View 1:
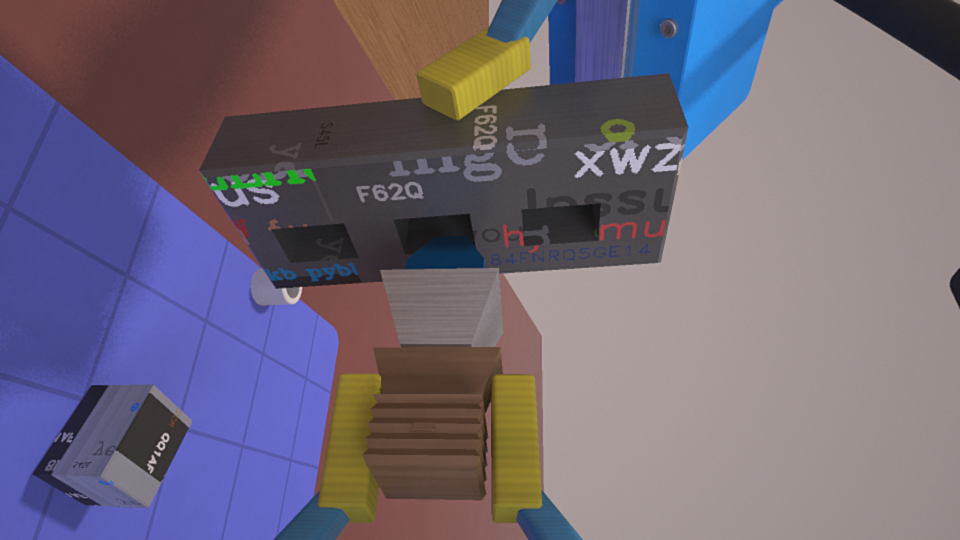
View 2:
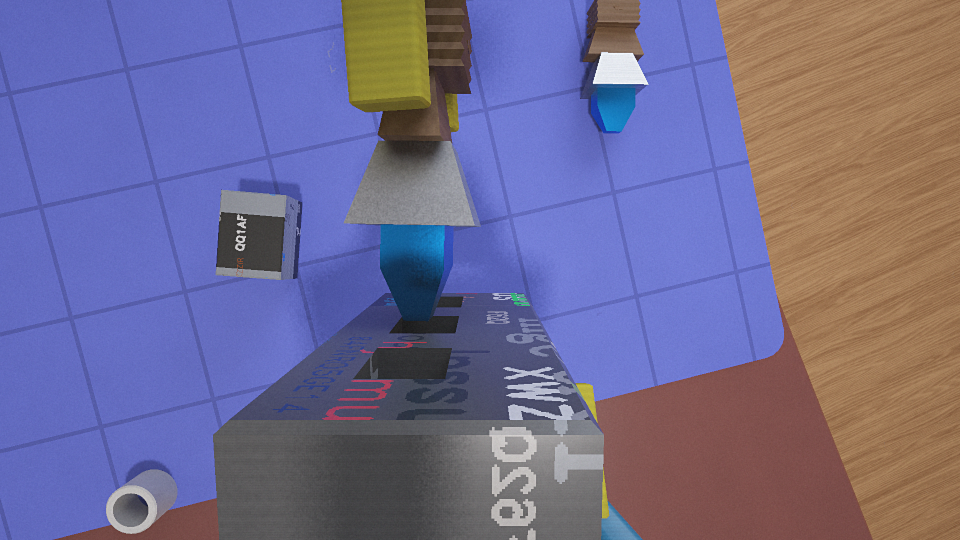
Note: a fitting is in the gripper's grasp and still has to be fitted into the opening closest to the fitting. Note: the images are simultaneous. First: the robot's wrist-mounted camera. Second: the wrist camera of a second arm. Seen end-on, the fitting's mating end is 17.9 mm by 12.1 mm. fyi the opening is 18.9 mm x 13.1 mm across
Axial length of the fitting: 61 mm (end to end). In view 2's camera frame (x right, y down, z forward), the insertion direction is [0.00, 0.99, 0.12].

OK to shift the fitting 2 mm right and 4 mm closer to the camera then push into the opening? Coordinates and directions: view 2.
No. That move goes the wrong way. Twist the fitting 2.5° counterclockwise, as seen from its tail end. Move the fitting 2 mm right and 4 mm farther from the camera. Then slide it straight in.
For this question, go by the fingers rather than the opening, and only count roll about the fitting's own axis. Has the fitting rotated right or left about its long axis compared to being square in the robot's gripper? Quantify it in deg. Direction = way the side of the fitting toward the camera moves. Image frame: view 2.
4.5° right
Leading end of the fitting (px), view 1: (451, 242)
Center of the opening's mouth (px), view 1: (436, 235)
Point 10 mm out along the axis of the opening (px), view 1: (433, 265)
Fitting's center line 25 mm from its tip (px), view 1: (443, 324)
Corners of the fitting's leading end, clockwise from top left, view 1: (436, 236), (465, 235), (467, 249), (438, 249)
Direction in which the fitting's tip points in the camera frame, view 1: [0.04, -0.77, 0.63]
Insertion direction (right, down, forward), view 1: [0.01, -0.78, 0.62]
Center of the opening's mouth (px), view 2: (426, 324)
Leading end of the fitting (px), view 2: (418, 318)
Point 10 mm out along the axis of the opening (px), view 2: (426, 277)
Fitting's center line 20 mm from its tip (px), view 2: (419, 220)
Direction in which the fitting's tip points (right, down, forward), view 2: [-0.02, 1.00, 0.09]
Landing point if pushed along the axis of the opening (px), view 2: (419, 327)
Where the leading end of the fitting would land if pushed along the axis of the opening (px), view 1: (451, 237)
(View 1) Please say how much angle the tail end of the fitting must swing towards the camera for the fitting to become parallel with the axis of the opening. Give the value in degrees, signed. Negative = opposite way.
-0.7
